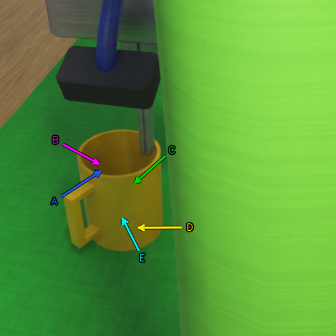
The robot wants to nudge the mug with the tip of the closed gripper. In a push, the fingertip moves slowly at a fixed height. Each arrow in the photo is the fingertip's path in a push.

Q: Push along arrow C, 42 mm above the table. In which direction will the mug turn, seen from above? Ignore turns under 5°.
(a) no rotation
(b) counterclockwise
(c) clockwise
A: a
